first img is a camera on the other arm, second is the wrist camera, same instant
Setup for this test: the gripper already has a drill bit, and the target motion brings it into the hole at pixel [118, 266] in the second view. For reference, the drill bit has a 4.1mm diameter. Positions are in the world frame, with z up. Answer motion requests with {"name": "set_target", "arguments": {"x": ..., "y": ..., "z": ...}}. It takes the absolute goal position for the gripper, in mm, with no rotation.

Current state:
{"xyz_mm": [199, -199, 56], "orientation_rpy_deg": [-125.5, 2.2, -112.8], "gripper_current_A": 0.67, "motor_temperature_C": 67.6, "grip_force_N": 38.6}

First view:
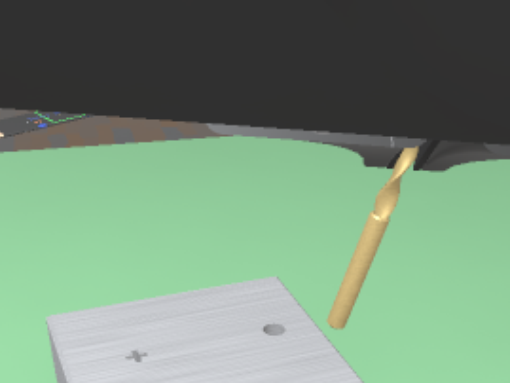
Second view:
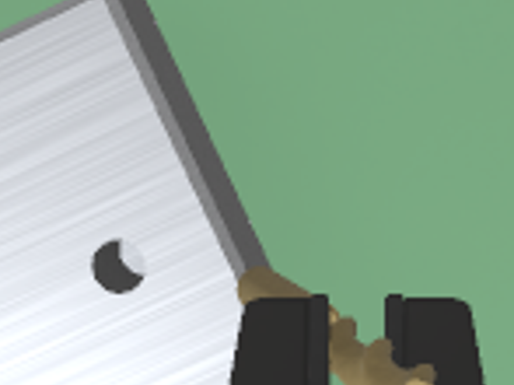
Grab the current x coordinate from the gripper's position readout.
199
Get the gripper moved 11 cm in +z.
{"name": "set_target", "arguments": {"x": 199, "y": -199, "z": 166}}
